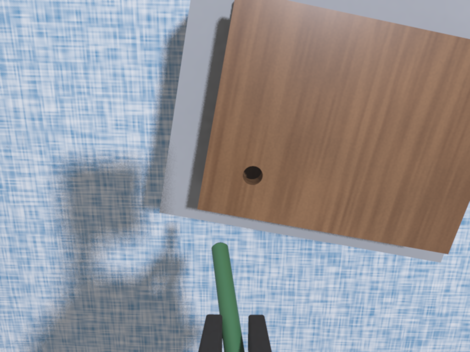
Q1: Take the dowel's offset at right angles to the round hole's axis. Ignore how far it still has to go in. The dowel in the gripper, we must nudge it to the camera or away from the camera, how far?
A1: To the camera, 23.1 mm.
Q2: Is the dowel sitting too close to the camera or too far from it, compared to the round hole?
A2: Too far
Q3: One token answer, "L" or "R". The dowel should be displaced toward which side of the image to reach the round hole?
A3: R
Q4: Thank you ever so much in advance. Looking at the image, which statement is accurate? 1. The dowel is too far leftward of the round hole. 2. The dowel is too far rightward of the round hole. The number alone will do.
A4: 1
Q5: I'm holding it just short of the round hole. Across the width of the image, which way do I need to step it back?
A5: To the right.
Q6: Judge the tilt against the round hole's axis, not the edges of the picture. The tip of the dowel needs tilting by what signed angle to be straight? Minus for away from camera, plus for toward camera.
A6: -27°
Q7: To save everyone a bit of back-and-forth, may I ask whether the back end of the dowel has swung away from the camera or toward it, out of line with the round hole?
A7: Away
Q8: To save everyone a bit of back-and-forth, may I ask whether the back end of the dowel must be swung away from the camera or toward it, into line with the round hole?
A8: Toward
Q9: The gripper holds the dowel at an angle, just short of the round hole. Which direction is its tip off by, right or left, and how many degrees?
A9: Left, 9 degrees
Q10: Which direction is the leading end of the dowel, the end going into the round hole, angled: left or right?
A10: left
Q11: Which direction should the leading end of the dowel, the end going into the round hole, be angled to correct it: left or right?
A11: right
